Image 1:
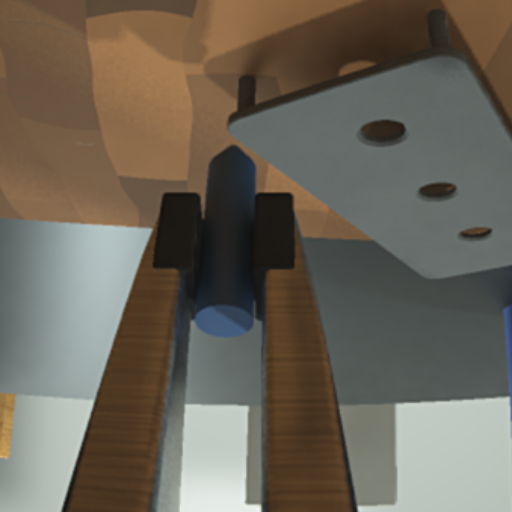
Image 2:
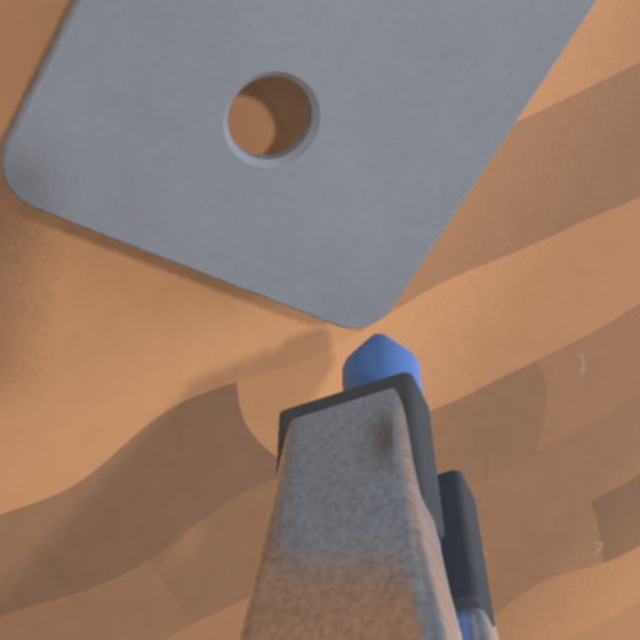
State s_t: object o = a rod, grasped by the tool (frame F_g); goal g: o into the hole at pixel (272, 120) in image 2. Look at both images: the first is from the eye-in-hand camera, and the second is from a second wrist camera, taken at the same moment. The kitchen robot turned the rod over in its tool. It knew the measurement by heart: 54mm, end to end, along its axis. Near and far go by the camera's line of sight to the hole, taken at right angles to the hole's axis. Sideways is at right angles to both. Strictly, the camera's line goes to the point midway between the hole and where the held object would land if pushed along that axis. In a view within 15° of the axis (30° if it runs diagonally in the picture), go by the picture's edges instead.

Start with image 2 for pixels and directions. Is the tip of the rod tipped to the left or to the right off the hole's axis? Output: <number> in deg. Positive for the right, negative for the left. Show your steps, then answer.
Tip at (378, 341)
10 mm back along its center line: (381, 382)
If it were straight, that would be at (401, 374)
The difference has a component of 20.4 px to the left
At about 6.28 px/mm, that's 20.4 / 6.28 = 3.2 mm
Its rear end leans asin(3.2 / 10) = 19° that way, so its tip points to the right
Final answer: 19

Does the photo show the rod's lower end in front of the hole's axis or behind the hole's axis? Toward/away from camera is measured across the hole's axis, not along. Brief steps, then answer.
Image 2: tip at (378, 341), hole at (272, 120)
Image 1: tip at (233, 149), hole at (383, 133)
Let g be the gap along the axis, d the offset away from image 2's camera, and s the offset to the right in image 2
s ≈ -6.6 mm
In image 2 it looks 39.1 mm out along the axis: 0.43 g + 0.9 d + 0.05 s = 39.1
In image 1 it looks 1.7 mm out along the axis: 0.87 g - 0.03 d + 0.5 s = 1.7
Solving: g = 7.1 mm, d = 40.4 mm
Final answer: behind
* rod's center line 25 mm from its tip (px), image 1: (229, 219)
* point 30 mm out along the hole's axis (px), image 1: (388, 235)
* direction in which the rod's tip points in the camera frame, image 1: [0.00, -0.70, 0.71]
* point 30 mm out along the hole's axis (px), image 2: (339, 206)
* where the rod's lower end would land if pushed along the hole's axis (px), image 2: (364, 319)
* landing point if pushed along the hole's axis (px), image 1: (234, 127)

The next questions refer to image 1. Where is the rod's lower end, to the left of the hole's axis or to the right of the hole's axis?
left
